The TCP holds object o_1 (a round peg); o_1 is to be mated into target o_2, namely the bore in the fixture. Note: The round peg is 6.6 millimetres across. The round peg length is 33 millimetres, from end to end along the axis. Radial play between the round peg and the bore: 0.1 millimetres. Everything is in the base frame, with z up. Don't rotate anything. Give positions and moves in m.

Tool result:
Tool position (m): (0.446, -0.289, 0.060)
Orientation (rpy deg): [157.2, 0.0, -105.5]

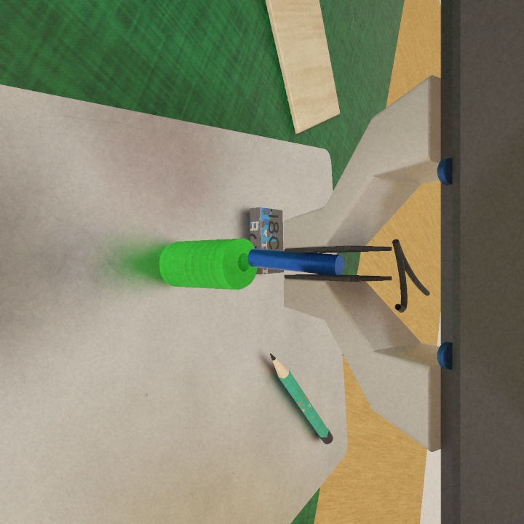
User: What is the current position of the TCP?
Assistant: (0.446, -0.289, 0.060)
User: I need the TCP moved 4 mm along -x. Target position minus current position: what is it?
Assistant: (-0.004, 0.000, 0.000)
